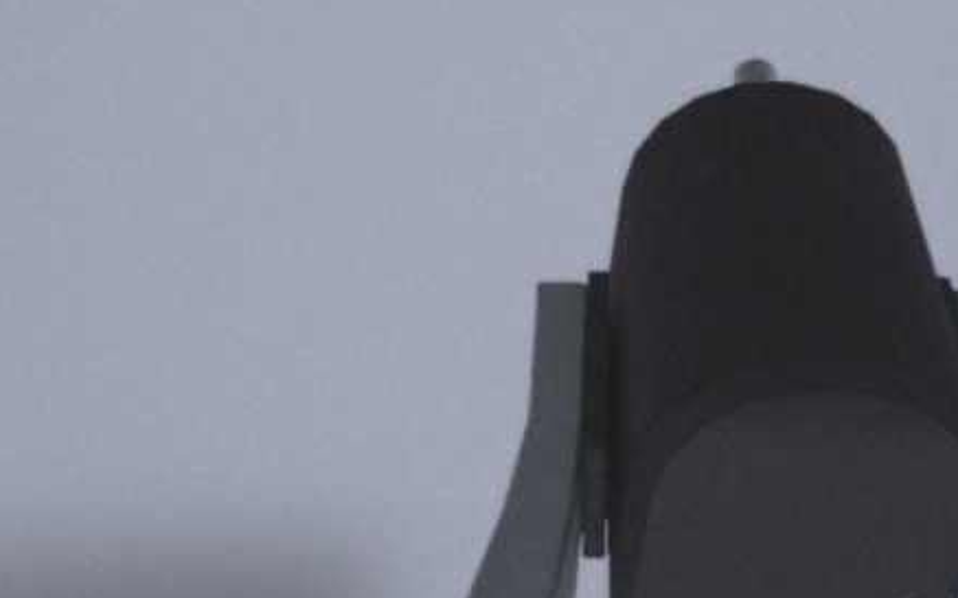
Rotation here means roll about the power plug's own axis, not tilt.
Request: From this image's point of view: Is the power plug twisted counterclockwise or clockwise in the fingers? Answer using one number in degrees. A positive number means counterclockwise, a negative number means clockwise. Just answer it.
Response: -6
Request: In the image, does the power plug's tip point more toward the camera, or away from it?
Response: away
